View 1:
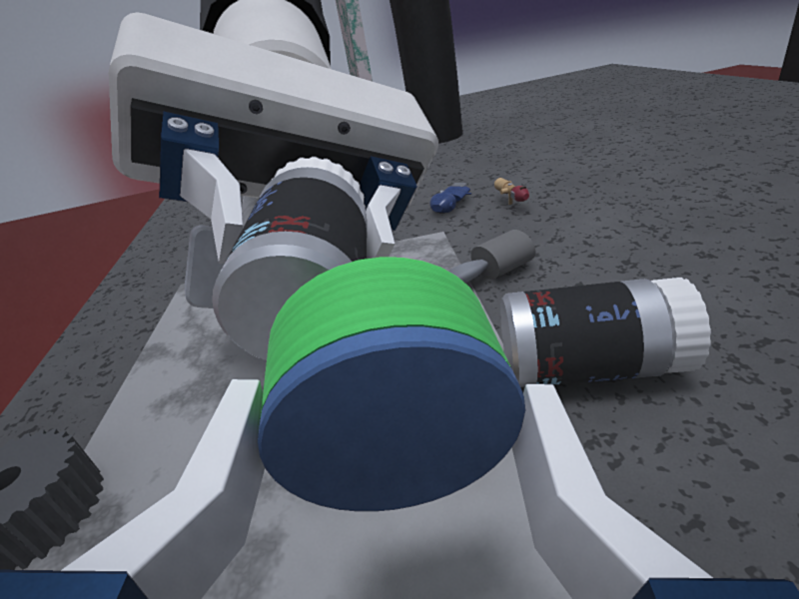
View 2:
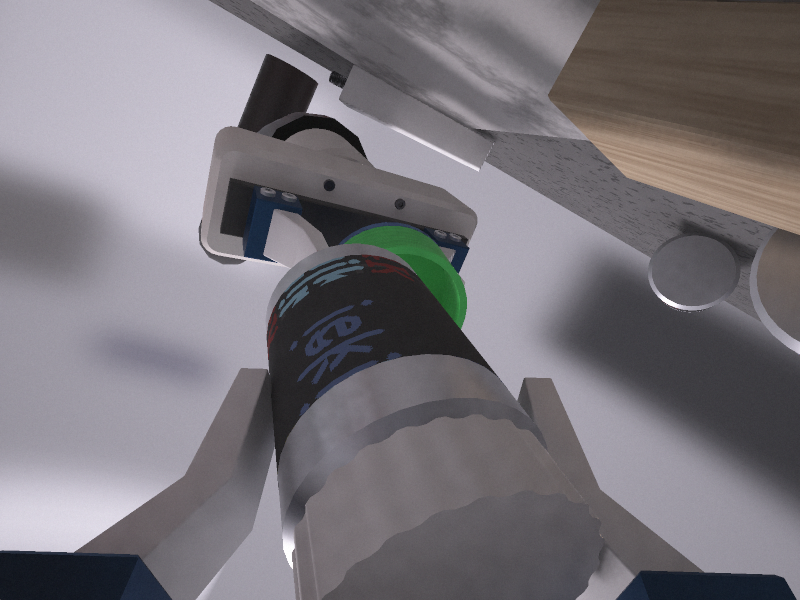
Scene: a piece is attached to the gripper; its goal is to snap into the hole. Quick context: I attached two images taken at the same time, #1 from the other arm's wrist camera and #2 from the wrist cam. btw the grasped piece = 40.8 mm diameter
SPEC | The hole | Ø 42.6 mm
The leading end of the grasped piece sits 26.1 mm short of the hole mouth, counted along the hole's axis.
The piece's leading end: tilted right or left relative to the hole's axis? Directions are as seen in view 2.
left
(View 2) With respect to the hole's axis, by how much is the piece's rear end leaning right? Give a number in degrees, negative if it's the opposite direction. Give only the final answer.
6.2
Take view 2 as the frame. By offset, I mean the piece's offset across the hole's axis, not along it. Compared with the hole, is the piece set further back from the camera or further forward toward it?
Further forward
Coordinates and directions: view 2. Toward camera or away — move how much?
19.3 mm away from the camera.
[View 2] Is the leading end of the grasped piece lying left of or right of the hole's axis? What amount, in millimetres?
left, 13.8 mm
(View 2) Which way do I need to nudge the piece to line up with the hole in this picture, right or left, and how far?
Right, 13.8 mm
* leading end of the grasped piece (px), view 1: (288, 315)
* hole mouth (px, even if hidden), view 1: (380, 349)
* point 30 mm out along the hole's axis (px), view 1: (367, 273)
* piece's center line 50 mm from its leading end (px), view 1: (309, 231)
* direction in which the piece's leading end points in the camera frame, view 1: [0.05, 0.58, -0.82]
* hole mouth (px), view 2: (397, 314)
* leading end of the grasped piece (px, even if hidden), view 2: (348, 316)
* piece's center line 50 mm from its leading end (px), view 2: (407, 464)
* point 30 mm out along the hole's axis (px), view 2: (417, 368)
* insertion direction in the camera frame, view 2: [-0.18, -0.47, 0.87]
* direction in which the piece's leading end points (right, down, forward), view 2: [-0.29, -0.45, 0.84]
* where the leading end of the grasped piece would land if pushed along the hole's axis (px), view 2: (341, 273)
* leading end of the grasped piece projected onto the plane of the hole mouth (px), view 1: (284, 388)
